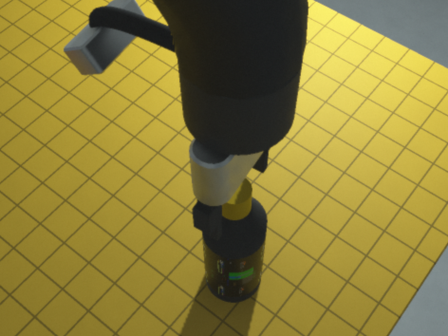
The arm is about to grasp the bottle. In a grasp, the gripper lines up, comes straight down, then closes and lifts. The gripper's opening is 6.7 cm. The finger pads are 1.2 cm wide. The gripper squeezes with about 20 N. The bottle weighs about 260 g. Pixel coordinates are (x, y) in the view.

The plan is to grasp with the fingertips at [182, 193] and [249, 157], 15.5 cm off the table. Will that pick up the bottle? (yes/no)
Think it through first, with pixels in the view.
Way in: clear.
Between the pads: nothing. They close 0.9 cm to the side of it.
Answer: no
